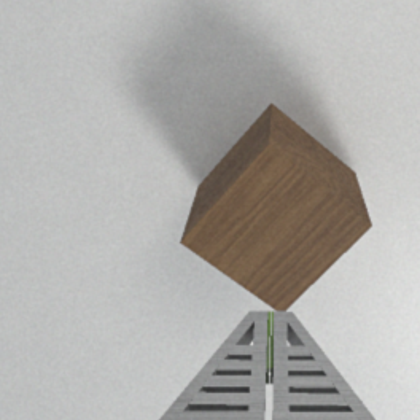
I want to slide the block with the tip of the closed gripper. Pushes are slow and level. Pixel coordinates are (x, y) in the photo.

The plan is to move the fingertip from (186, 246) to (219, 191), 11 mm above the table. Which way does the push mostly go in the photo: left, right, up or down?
up

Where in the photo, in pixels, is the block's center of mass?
(276, 204)

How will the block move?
It slides, and turns clockwise by about 10° (seen from above).
